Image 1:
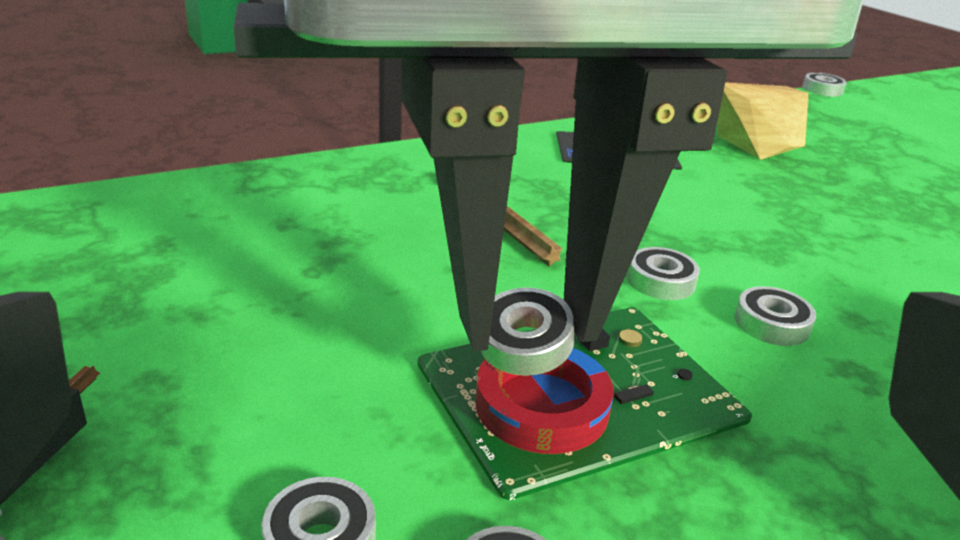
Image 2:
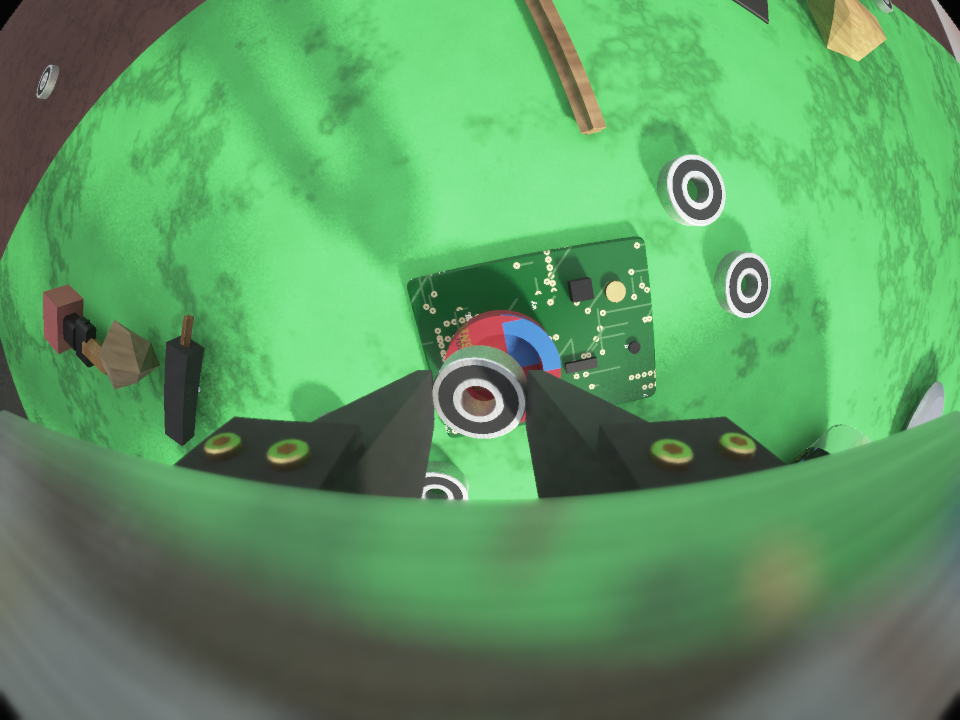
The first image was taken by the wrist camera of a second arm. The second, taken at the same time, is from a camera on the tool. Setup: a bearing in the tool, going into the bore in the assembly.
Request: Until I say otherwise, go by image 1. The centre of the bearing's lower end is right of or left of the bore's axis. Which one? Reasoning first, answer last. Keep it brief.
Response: Leading end at [526, 339], bore at [545, 381]
Gap along the axis ≈ 13.2 mm
Pushed straight in, it lands at [521, 380]
Its miss has a component of 24.0 px left
Scale that way ≈ 3.78 px/mm
Offset = 24.0 / 3.78 = 6.3 mm
Final answer: Left
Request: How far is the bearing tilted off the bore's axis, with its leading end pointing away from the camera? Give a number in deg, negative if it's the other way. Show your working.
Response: Leading end at [526, 339]
10 mm back along its center line: [525, 311]
If it were straight, that would be at [530, 307]
The difference has a component of 4.0 px towards the camera
At about 2.22 px/mm, that's 4.0 / 2.22 = 1.8 mm
Its rear end leans asin(1.8 / 10) = 10° that way, so its leading end points away from the camera
Final answer: 10
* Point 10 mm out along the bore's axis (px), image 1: [549, 351]
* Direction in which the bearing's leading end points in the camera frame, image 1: [0.07, 0.76, 0.65]
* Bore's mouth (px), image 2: [502, 374]
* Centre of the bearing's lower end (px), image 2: [482, 386]
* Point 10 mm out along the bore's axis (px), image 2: [504, 387]
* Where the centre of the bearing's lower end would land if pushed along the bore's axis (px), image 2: [482, 369]
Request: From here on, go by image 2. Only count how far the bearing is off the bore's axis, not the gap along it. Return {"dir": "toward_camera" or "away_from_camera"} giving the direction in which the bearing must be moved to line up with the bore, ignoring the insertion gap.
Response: {"dir": "away_from_camera"}
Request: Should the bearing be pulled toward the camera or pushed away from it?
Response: pushed
